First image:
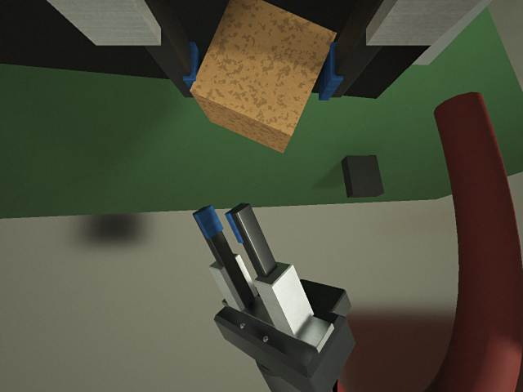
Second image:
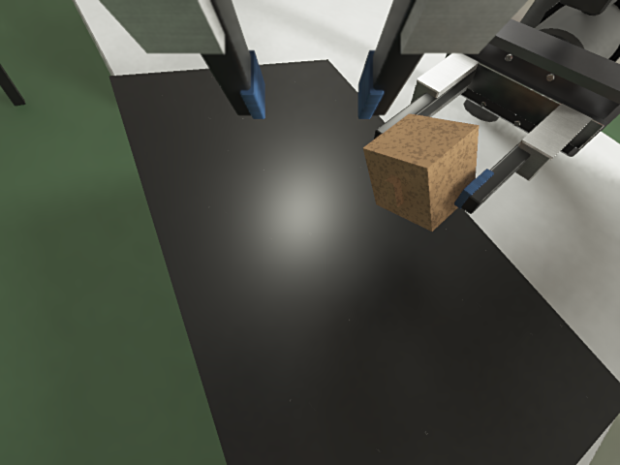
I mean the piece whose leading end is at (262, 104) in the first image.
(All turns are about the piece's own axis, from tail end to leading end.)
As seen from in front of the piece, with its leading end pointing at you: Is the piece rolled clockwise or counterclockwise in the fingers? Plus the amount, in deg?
counterclockwise, 24°
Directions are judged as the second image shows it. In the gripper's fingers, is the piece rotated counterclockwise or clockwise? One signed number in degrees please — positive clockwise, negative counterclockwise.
-24
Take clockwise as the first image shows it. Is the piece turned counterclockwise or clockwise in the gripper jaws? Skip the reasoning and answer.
clockwise
